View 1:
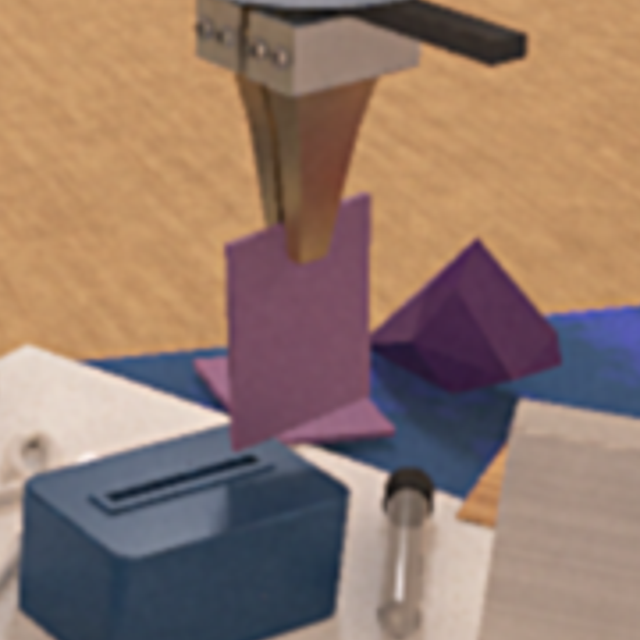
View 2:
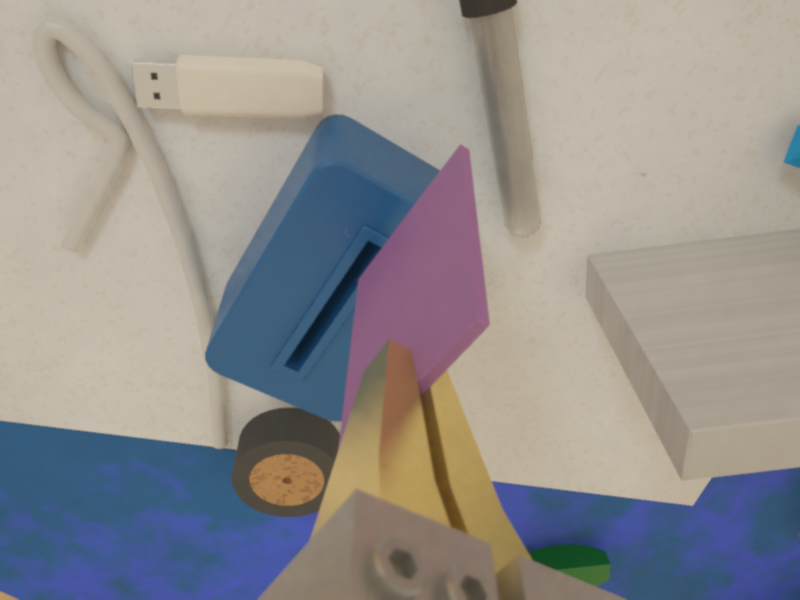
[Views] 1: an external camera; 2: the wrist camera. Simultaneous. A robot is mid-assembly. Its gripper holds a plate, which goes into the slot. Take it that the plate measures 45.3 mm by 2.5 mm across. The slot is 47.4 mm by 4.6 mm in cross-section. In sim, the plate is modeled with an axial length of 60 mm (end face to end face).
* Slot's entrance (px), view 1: (183, 477)
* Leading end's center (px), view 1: (301, 423)
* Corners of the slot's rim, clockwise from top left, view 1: (103, 495), (250, 454), (260, 461), (114, 502)
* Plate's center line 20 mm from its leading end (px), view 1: (300, 356)
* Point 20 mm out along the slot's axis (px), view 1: (189, 408)
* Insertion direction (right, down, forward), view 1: [-0.04, 0.89, 0.46]
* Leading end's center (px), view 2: (409, 218)
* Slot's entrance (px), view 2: (330, 310)
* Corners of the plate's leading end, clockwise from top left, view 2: (460, 143), (469, 149), (366, 282), (358, 278)
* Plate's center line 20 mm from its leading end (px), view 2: (408, 267)
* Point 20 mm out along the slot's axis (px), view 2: (328, 355)
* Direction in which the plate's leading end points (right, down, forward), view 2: [0.02, -0.63, 0.78]
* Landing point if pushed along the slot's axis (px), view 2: (408, 205)
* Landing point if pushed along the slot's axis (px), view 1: (298, 448)
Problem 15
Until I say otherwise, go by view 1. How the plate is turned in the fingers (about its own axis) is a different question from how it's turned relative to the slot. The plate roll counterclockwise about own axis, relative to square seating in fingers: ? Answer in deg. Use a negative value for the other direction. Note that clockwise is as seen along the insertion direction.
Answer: 0
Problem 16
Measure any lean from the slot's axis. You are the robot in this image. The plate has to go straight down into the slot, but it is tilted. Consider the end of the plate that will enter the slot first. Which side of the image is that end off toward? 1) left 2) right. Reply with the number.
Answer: 2
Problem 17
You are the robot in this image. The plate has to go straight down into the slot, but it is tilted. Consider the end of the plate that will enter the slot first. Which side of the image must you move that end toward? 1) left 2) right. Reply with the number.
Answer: 1
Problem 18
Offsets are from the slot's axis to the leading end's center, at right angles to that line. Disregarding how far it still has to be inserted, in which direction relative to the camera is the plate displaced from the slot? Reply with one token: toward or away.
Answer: away
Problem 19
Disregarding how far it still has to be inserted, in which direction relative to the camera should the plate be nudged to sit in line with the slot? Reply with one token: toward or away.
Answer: toward
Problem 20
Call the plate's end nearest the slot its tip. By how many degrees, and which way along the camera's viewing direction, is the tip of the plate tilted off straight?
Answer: 5° away from the camera
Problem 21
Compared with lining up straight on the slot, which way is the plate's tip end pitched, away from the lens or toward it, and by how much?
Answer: Away from the lens, 5°
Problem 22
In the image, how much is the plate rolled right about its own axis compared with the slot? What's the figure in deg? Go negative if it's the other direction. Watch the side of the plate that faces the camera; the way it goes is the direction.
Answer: 0
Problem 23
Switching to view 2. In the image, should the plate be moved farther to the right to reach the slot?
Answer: No
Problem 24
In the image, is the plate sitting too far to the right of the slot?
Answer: Yes
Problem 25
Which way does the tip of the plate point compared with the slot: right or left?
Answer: Right
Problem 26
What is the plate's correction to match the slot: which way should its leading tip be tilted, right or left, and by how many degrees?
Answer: Left, 4 degrees
